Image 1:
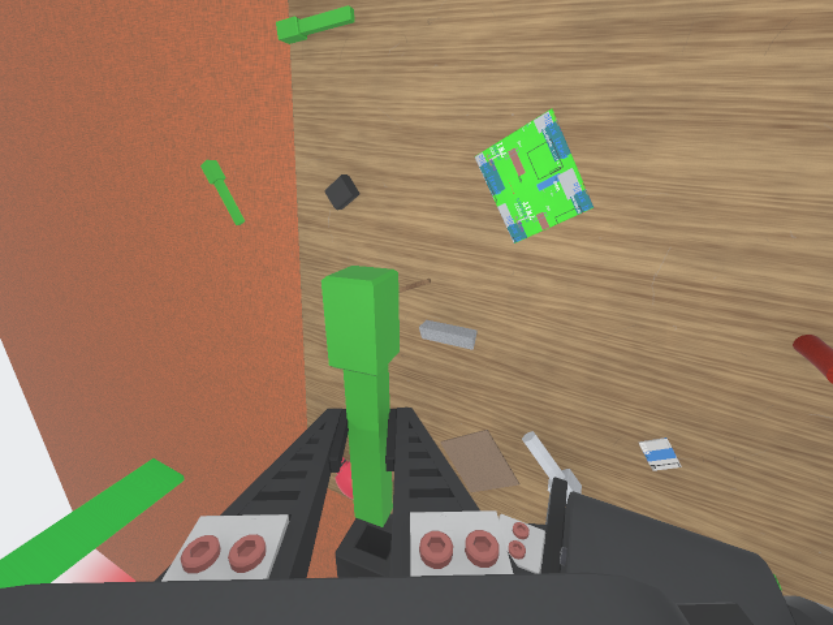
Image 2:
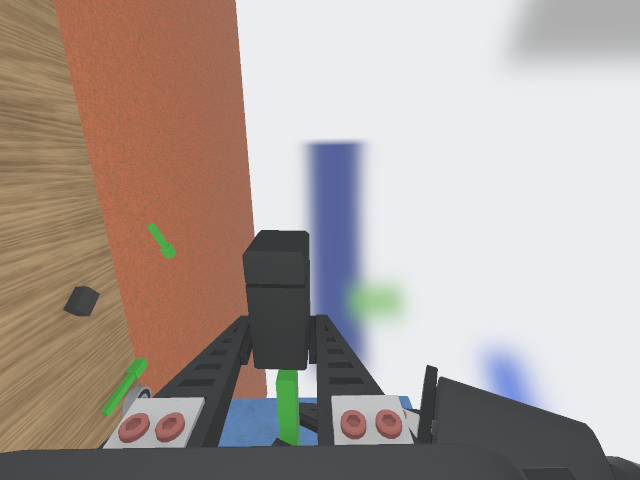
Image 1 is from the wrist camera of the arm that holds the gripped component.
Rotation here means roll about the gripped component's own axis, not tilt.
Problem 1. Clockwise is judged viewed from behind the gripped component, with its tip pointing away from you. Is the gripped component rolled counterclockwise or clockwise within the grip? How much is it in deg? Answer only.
Clockwise, 23°
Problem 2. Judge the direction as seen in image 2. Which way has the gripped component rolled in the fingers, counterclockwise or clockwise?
Counterclockwise
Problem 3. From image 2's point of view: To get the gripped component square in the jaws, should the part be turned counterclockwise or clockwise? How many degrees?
Clockwise, 23°
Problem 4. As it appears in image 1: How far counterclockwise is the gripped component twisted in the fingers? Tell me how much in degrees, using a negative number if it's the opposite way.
-23
